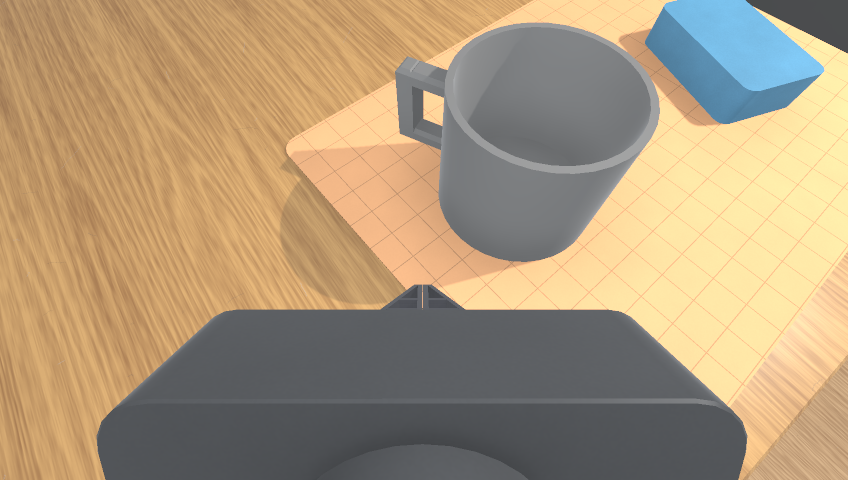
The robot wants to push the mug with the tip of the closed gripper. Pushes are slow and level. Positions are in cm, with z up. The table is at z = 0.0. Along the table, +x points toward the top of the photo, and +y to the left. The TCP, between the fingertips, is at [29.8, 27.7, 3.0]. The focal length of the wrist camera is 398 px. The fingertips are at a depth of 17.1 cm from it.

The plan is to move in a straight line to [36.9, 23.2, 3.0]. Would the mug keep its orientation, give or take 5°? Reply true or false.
true

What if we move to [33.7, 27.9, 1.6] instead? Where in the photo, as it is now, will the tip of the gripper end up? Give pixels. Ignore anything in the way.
[418, 229]

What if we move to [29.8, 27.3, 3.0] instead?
[432, 291]

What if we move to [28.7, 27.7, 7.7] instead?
[422, 273]

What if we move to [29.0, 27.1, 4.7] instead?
[437, 297]

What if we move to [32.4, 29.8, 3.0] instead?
[377, 239]
